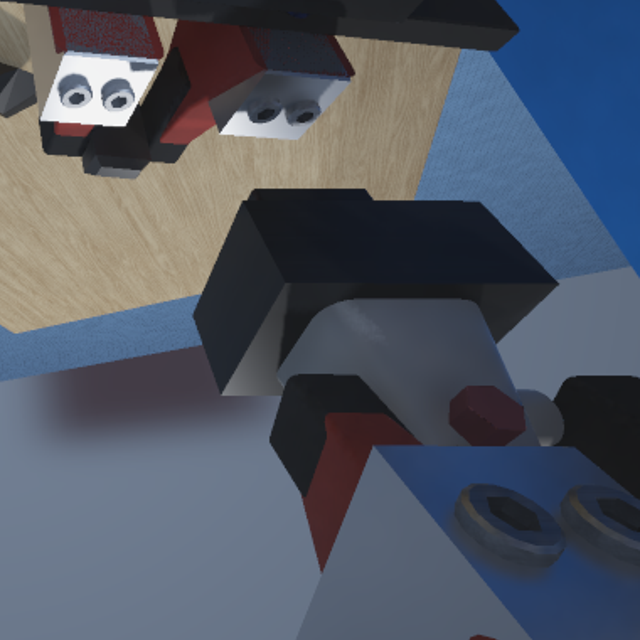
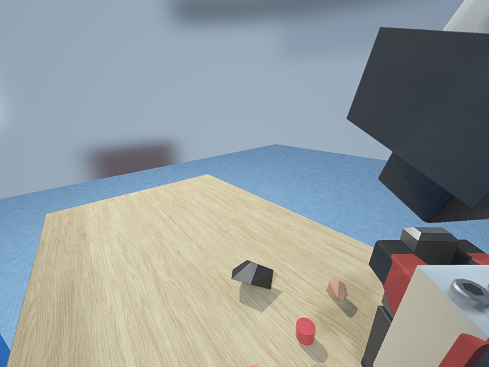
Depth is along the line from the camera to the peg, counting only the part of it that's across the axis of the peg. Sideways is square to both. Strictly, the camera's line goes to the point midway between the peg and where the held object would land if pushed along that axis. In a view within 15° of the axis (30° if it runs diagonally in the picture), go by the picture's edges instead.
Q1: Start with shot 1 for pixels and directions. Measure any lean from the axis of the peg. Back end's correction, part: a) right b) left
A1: b
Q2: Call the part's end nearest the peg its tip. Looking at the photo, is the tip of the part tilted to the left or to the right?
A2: To the left.
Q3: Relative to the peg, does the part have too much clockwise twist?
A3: No.
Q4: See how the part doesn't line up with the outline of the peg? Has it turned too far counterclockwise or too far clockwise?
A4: counterclockwise
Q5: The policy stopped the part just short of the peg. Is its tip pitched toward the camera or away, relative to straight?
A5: Its tip is pitched away from the camera.
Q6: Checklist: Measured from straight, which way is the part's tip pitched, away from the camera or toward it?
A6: The tip is pitched 16° away from the camera.
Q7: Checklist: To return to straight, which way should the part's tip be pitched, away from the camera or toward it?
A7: The tip should be pitched 16° toward the camera.
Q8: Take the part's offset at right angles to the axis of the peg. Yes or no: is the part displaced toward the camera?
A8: Yes
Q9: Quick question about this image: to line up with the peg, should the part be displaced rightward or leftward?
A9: It should be displaced leftward.
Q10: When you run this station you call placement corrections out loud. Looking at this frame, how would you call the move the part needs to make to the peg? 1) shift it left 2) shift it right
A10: 1
